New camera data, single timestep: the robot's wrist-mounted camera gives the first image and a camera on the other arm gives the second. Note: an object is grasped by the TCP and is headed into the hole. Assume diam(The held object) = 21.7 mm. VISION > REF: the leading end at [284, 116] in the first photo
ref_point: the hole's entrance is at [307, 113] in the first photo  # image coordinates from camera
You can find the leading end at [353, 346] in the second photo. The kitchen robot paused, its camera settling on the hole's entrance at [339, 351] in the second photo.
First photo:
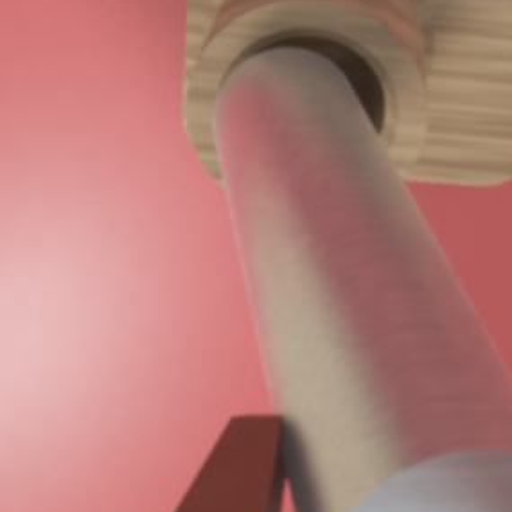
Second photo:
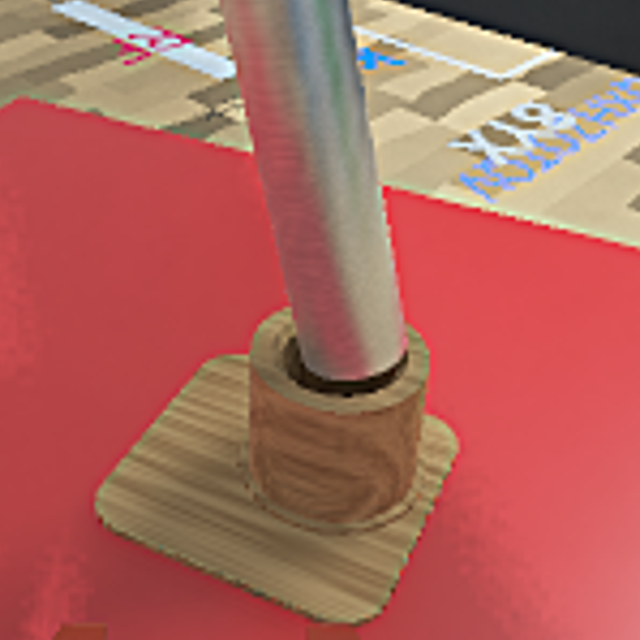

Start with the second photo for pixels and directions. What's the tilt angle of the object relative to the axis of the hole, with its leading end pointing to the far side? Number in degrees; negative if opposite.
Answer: -1

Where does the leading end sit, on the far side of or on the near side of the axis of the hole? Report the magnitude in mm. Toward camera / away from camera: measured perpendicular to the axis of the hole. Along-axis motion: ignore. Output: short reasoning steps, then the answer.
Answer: The second photo: leading end at [353, 346], hole at [339, 351]
The first photo: leading end at [284, 116], hole at [307, 113]
Let g be the gap along the axis, d the offset away from the second photo's camera, and s the offset to the right in the second photo
s ≈ 2.8 mm
In the second photo it looks 1.3 mm out along the axis: 0.79 g + 0.62 d - 0.01 s = 1.3
In the first photo it looks 0.9 mm out along the axis: 0.41 g + 0.84 d + 0.36 s = 0.9
Solving: g = 2.9 mm, d = -1.5 mm
Answer: 1.5 mm to the near side

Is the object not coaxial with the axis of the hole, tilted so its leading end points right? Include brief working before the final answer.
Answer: Leading end at [353, 346]
50 mm back along its center line: [308, 124]
If it were straight, that would be at [372, 123]
The difference has a component of 63.4 px left
At about 5.61 px/mm, that's 63.4 / 5.61 = 11.3 mm
Its back end leans asin(11.3 / 50) = 13° that way, so its leading end points right
Answer: Yes

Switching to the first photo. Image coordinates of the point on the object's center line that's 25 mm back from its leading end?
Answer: [311, 186]

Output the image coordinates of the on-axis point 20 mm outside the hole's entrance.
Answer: [297, 173]

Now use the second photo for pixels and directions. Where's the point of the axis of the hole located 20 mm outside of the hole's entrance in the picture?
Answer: [345, 271]

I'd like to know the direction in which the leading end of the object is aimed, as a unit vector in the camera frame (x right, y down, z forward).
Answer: [0.23, 0.85, 0.47]

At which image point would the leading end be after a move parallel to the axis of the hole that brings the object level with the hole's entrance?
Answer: [352, 358]

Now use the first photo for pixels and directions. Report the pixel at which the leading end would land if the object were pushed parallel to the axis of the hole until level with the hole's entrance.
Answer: [286, 107]
